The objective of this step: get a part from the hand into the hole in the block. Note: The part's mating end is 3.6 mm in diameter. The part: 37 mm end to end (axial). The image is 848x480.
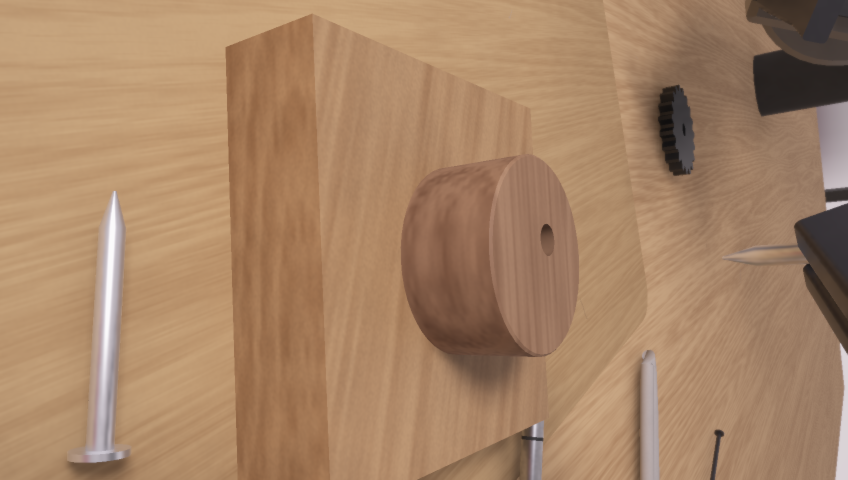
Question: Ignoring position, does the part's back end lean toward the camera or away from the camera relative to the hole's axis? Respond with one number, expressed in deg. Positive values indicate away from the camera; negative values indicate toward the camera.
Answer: 0

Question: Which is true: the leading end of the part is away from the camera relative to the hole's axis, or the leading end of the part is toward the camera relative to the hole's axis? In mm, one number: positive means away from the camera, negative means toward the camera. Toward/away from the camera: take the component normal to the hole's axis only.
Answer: 5.8

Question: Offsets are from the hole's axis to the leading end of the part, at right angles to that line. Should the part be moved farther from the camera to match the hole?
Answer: No

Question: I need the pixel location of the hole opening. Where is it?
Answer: (547, 239)

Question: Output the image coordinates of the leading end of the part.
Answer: (722, 258)

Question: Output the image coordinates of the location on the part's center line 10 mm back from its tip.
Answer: (786, 254)

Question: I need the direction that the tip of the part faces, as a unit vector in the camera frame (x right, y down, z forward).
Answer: [-0.82, 0.08, 0.57]

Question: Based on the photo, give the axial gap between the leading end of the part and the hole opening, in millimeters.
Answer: 30.4 mm

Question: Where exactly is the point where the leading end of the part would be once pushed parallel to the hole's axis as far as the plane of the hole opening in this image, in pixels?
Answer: (561, 267)

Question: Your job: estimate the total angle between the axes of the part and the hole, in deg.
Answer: 0°
